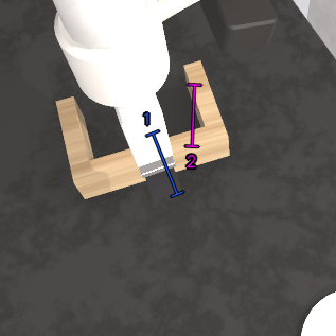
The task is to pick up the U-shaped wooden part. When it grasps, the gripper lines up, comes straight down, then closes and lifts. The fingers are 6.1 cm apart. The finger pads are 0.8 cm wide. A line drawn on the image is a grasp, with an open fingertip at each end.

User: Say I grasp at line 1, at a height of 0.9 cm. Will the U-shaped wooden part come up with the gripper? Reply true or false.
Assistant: true
